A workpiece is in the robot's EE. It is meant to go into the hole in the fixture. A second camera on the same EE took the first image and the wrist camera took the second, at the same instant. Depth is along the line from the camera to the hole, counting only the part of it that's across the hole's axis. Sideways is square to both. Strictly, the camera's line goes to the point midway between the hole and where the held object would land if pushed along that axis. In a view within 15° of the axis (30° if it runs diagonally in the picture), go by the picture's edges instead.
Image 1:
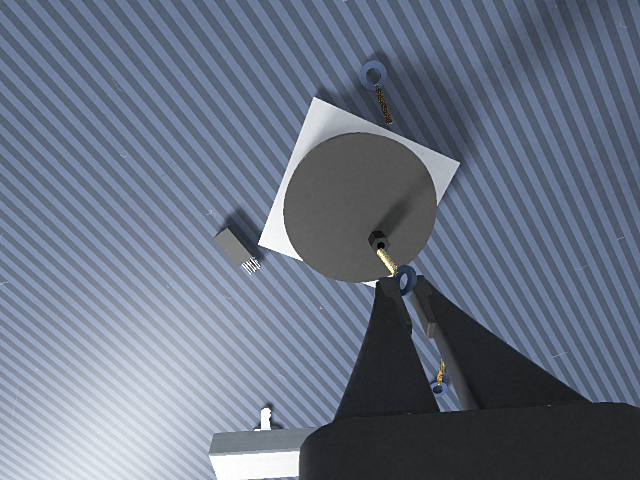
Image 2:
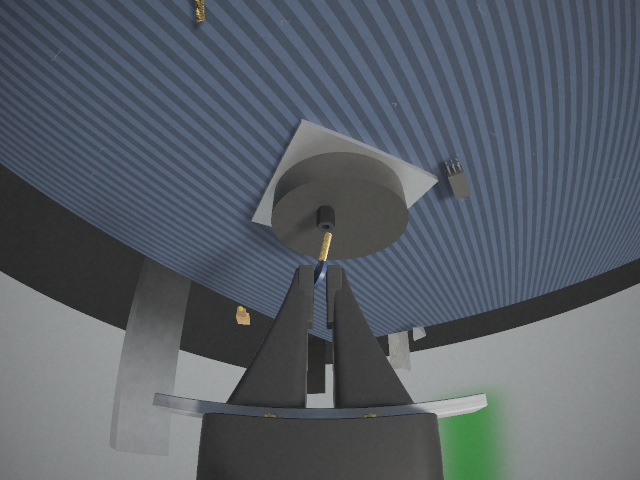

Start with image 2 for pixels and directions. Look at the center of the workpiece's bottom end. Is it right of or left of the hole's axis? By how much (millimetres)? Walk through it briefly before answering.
Tip at (328, 234), hole at (325, 227)
Gap along the axis ≈ 6.0 mm
Pushed straight in, it lands at (328, 226)
Its miss has a component of 2.6 px right
Scale that way ≈ 1.76 px/mm
Offset = 2.6 / 1.76 = 1.5 mm
So: right, 1.5 mm

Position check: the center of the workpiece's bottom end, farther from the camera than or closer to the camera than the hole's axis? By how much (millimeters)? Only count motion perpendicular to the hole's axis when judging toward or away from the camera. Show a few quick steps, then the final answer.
Image 2: tip at (328, 234), hole at (325, 227)
Image 1: tip at (380, 251), hole at (380, 245)
Let g be the gap along the axis, d the offset away from image 2's camera, and s the offset to the right in image 2
s ≈ 1.5 mm
In image 2 it looks 4.3 mm out along the axis: 0.81 g + 0.58 d = 4.3
In image 1 it looks 2.6 mm out along the axis: 0.4 g - 0.83 d - 0.39 s = 2.6
Solving: g = 6.0 mm, d = -1.0 mm
So: closer, 1.0 mm

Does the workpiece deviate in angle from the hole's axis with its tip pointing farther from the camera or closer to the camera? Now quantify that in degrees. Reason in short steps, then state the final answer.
If it were straight, the workpiece would be seen about 56° from end-on
It's seen about 48° from end-on
Its tail end leans 56 - 48 = 8° closer to the camera, so its tip points farther from the camera
So: farther, 8 deg

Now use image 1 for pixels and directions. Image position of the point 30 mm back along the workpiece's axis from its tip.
(405, 284)

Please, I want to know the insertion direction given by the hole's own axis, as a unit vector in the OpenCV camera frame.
[-0.03, -0.32, 0.95]

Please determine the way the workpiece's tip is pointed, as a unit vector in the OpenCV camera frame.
[-0.23, -0.44, 0.87]

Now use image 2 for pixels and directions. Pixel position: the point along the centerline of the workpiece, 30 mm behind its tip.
(317, 278)

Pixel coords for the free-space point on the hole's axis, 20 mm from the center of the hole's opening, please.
(326, 257)

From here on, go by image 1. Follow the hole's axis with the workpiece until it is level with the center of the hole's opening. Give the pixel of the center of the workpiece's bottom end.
(378, 247)
